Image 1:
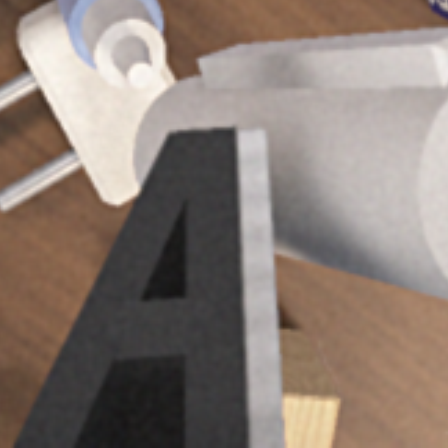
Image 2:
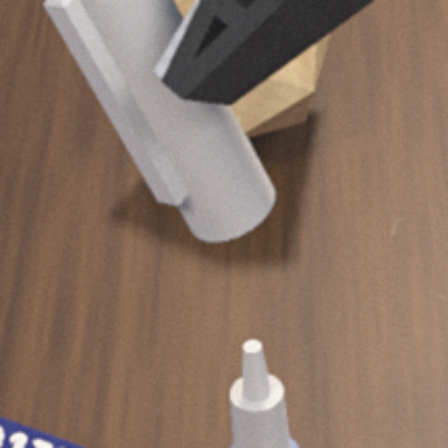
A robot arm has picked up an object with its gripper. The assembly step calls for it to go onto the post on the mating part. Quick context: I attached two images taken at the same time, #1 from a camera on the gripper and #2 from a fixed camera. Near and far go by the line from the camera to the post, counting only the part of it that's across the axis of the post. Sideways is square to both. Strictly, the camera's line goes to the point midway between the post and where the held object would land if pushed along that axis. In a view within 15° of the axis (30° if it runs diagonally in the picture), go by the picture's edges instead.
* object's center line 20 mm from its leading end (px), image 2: (176, 106)

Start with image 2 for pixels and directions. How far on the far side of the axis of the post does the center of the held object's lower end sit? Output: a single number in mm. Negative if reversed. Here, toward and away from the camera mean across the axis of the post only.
+2.1

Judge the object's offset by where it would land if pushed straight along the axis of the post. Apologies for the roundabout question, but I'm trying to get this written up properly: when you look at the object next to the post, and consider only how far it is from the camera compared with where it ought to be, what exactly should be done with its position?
Move it closer to the camera
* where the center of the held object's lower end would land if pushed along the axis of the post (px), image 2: (246, 337)
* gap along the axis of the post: 25.3 mm
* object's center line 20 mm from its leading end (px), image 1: (303, 163)
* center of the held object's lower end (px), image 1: (202, 151)
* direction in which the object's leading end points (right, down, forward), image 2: [0.34, 0.75, 0.57]
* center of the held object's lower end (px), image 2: (233, 210)
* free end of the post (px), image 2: (252, 346)
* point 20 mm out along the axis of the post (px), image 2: (242, 247)
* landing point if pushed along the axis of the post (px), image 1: (161, 79)
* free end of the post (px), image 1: (141, 75)

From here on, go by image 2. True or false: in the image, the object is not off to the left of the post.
False

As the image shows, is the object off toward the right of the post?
No
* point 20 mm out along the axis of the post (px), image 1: (168, 129)

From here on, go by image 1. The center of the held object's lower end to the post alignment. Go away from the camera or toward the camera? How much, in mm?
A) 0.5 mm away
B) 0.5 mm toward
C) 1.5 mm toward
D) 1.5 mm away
C

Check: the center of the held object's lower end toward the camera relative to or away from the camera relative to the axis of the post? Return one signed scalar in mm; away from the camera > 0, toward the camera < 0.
+1.5
